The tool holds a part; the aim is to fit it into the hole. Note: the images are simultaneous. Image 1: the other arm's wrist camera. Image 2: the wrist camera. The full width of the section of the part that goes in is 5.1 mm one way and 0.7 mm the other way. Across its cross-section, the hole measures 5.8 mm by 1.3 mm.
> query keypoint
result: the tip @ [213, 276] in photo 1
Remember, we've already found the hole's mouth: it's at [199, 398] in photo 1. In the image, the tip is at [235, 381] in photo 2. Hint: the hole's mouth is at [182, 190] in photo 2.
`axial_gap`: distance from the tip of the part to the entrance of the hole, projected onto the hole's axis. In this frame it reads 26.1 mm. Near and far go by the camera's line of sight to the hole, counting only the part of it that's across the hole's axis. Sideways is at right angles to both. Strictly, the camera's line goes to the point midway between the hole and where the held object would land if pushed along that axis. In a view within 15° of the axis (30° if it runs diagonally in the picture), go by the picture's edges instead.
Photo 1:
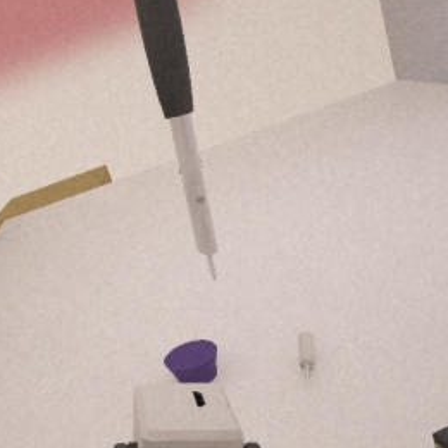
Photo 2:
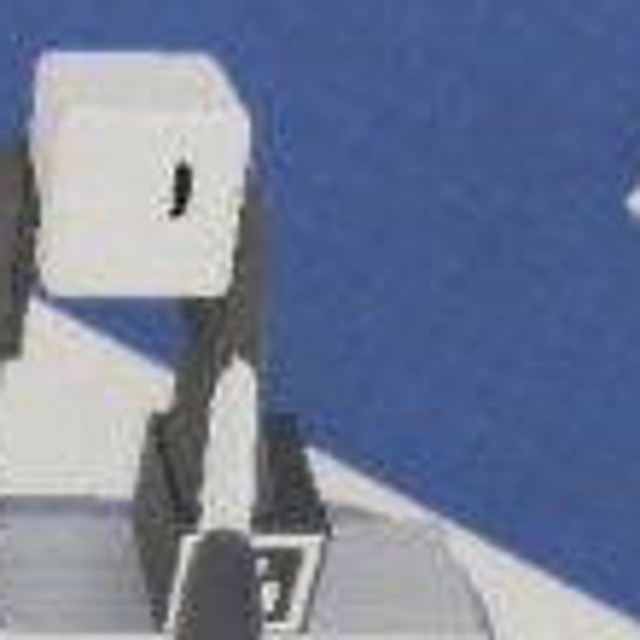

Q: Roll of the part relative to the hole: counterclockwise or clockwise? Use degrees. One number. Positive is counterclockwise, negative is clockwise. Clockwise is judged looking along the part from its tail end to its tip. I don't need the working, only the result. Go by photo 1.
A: -1
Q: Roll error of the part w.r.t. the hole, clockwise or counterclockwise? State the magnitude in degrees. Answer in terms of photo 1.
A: 1 degree clockwise
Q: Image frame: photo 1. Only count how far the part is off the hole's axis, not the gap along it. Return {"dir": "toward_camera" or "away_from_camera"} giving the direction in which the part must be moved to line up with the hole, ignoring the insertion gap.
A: {"dir": "away_from_camera"}
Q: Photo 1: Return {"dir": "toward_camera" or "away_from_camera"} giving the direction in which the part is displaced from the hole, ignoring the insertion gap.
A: {"dir": "toward_camera"}
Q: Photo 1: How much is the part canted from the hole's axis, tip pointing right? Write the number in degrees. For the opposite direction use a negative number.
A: 14
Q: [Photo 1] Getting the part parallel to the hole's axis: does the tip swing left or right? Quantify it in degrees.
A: 14 degrees left
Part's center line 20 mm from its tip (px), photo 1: [188, 159]
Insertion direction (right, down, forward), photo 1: [0.00, 0.96, 0.29]
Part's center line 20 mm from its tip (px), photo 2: [227, 505]
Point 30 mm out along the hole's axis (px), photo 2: [254, 345]
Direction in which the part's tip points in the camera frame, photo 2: [0.22, -0.41, 0.88]
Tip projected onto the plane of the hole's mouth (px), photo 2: [175, 244]
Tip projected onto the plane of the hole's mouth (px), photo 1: [204, 414]
